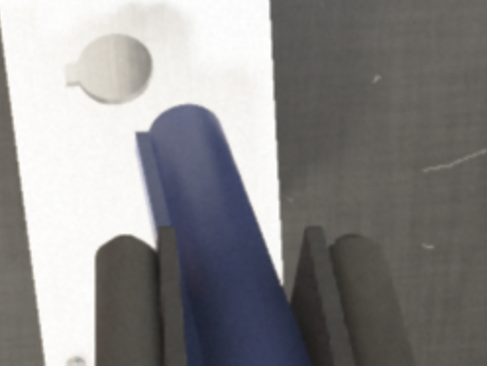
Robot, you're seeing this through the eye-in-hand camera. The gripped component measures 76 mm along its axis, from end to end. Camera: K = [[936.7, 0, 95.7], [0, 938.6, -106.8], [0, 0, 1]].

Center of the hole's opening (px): (114, 69)
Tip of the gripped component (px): (185, 137)
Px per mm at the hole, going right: 5.7
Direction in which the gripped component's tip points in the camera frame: [-0.08, -0.32, 0.94]
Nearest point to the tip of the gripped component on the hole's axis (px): (124, 128)
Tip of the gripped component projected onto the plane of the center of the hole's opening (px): (168, 78)
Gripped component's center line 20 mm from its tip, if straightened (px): (207, 214)
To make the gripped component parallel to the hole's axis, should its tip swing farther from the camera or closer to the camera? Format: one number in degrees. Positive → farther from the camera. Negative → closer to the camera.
+4
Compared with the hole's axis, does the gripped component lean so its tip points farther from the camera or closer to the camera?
Closer
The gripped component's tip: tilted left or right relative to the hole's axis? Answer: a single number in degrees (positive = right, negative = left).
-1
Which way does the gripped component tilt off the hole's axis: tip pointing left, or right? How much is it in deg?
1° left
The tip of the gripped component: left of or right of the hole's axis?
Right
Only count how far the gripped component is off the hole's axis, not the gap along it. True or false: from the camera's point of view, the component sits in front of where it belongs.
False
